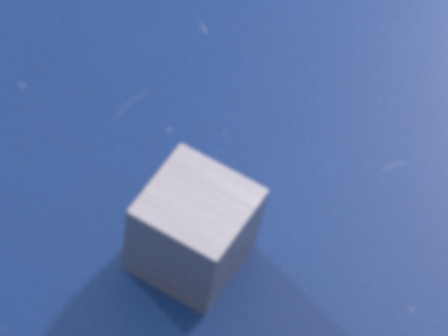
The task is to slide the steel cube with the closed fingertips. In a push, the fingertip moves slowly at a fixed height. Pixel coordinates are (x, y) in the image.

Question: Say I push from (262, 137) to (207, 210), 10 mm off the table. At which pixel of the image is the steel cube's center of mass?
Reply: (193, 229)

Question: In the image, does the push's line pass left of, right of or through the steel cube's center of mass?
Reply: Through it

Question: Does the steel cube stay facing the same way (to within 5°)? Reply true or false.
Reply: true
